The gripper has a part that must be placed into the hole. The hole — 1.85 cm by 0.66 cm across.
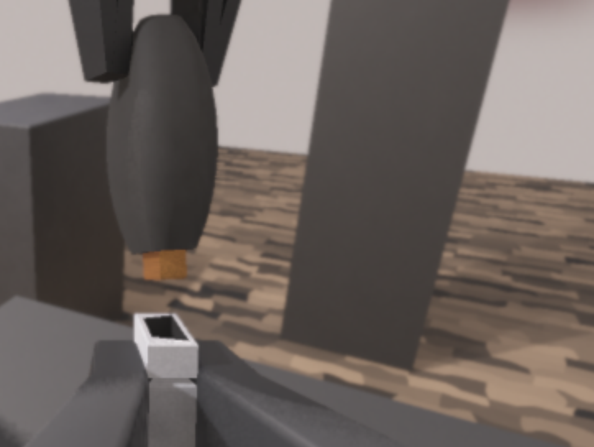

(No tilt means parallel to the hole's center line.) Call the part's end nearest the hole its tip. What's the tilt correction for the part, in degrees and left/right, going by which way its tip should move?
4.6° left
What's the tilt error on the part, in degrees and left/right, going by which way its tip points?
4.6° right
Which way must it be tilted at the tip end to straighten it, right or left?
left
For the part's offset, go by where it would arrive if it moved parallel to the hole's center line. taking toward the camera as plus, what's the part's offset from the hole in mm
-3.1 mm
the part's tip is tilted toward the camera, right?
yes
